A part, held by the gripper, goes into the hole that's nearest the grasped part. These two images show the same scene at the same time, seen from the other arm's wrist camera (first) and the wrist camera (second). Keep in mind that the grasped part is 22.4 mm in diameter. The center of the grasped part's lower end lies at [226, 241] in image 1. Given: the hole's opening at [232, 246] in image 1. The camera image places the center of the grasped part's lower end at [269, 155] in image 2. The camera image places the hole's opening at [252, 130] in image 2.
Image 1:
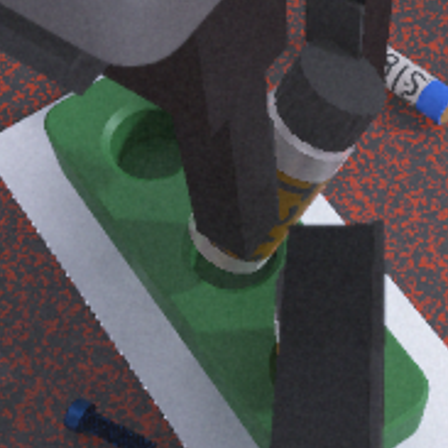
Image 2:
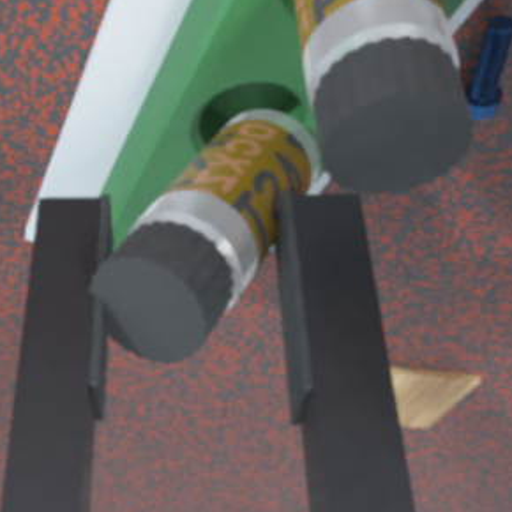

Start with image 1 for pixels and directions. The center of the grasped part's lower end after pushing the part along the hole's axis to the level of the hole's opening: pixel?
[228, 257]
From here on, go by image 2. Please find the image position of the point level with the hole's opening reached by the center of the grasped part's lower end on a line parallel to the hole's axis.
[266, 126]
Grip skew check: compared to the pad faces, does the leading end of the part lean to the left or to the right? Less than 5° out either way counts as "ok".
Right
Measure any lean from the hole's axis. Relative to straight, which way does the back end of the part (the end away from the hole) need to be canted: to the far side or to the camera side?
Far side
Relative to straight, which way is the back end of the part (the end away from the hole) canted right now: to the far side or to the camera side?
Camera side
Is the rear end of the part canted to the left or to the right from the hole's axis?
Left
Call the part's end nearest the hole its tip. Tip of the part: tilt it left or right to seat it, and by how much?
Left by 22°
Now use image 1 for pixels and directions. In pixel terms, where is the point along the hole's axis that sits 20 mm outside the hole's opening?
[226, 207]
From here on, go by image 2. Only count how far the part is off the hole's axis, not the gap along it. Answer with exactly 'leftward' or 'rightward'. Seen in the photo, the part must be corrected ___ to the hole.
leftward
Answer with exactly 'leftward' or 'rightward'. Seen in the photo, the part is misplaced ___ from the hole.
rightward
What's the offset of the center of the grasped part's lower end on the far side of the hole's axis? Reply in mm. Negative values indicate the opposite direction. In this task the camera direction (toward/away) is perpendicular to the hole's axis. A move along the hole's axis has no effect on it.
-1
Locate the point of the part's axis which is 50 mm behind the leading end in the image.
[171, 279]
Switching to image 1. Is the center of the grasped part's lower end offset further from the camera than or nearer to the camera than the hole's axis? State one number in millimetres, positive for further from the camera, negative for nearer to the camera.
-3
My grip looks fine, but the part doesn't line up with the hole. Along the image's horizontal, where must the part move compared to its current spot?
To the right of it.
